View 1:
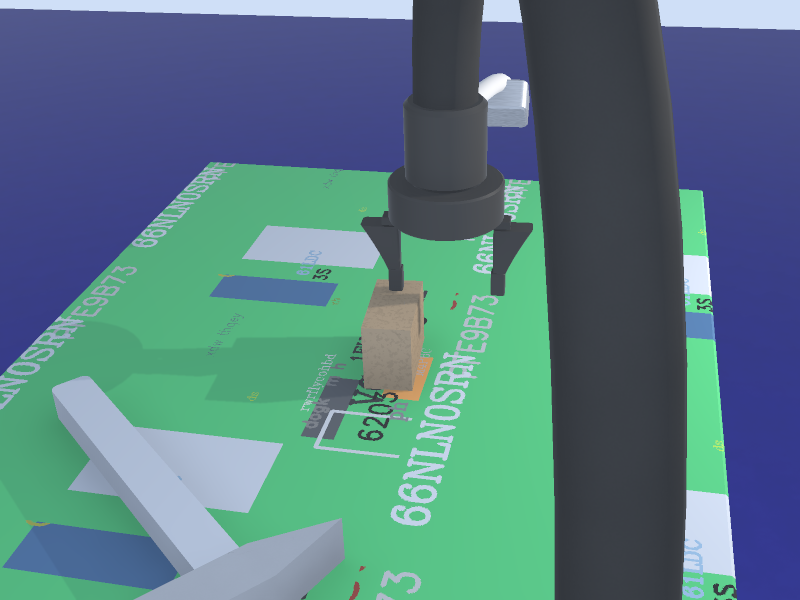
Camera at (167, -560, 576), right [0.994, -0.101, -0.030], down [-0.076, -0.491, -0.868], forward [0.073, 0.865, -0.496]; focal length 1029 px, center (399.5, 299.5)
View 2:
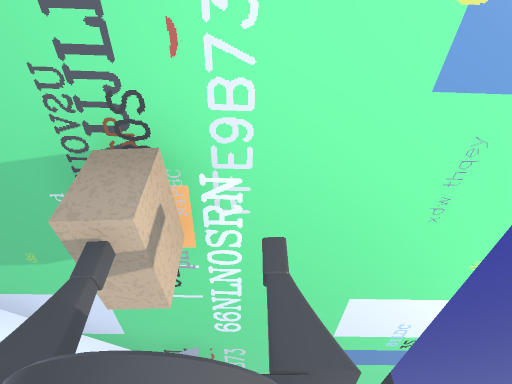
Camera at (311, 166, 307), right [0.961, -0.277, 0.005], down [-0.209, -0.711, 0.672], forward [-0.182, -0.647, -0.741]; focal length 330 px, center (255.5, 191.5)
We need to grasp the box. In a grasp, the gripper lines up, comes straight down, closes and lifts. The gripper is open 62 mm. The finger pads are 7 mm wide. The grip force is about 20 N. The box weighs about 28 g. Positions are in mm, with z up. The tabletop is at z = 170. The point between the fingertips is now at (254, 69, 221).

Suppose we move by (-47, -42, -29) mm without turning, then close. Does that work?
Yes.

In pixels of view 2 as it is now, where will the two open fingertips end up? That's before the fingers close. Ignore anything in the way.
(97, 265) and (202, 262)

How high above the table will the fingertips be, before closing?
21 mm

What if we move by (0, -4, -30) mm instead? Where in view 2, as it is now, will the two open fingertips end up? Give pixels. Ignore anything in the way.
(137, 205) and (263, 201)

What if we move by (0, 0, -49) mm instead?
(142, 173) and (260, 170)

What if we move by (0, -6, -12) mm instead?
(129, 234) and (265, 231)

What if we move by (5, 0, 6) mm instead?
(120, 256) and (275, 252)

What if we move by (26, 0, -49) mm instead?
(187, 162) and (309, 159)

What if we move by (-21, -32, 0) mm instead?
(111, 294) and (237, 291)

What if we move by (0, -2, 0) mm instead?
(116, 251) and (263, 247)

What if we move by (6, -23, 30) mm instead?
(136, 341) and (295, 338)
